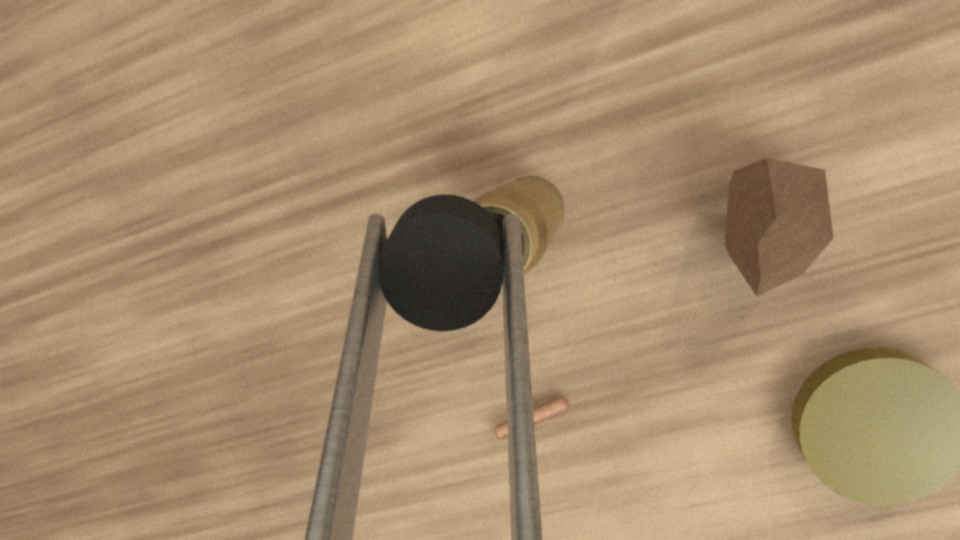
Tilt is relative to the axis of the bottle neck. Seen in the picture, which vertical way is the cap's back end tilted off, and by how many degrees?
Down, 8°
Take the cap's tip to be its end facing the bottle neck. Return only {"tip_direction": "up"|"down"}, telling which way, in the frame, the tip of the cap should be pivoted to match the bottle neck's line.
{"tip_direction": "down"}
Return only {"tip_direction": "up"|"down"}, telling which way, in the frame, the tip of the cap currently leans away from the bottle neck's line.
{"tip_direction": "up"}
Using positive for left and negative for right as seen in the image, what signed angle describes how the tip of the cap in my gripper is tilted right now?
9°
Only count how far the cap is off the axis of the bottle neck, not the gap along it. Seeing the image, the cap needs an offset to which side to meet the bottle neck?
The right
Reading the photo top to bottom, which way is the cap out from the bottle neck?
Toward the top
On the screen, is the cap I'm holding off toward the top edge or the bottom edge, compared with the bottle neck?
top
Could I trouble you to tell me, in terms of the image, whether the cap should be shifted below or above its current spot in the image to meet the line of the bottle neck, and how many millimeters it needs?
Below, 1.2 mm
